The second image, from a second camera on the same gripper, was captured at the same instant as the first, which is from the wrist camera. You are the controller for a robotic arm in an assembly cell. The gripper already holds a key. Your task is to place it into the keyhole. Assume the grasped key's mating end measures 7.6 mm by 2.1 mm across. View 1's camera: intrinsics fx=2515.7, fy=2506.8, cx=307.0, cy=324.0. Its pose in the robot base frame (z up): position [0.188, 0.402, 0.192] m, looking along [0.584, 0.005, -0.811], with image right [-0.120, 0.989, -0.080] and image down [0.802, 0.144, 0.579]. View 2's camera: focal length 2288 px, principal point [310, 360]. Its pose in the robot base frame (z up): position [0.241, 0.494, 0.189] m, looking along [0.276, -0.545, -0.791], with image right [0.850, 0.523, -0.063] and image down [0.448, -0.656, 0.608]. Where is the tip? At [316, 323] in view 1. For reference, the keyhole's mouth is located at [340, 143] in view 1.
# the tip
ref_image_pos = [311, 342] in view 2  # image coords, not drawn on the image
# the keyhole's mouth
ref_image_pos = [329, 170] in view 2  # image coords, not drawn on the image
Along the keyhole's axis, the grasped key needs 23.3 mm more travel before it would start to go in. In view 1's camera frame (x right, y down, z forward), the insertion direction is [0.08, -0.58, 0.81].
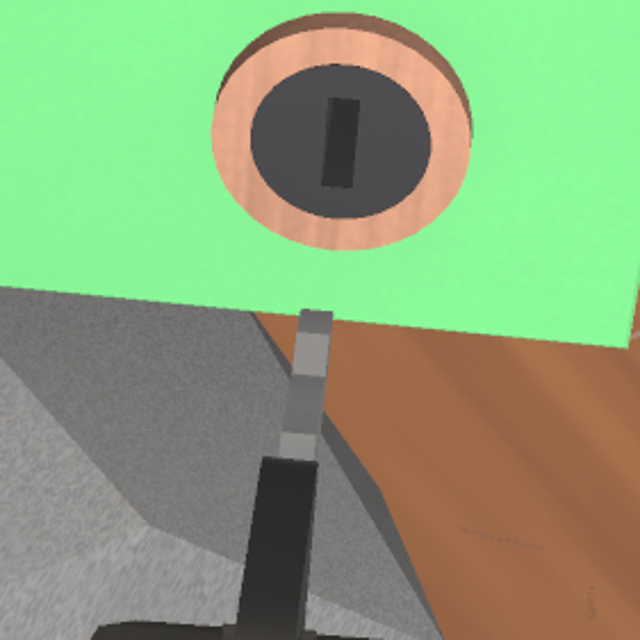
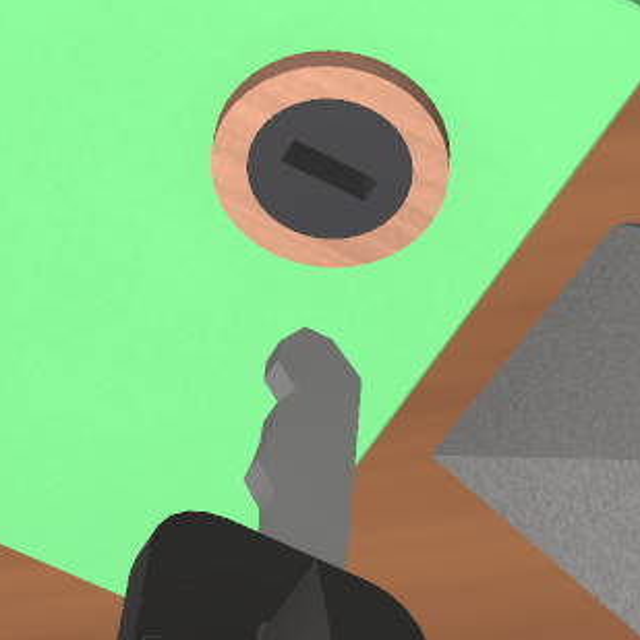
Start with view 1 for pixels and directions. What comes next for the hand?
It's lined up and straight, so guide it straight in.
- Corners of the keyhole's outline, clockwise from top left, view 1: [328, 96], [360, 99], [352, 188], [321, 185]
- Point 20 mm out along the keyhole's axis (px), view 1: [320, 295]
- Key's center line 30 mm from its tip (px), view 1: [274, 624]
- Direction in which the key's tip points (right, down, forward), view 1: [0.08, -0.58, 0.81]
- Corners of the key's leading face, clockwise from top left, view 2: [305, 326], [332, 339], [318, 359], [291, 346]
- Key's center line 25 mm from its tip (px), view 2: [286, 575]
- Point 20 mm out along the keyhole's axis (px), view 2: [314, 316]
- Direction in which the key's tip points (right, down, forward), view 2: [0.07, -0.61, 0.79]
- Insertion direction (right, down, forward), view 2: [0.06, -0.61, 0.79]
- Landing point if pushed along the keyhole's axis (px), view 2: [329, 170]
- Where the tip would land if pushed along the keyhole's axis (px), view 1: [340, 143]
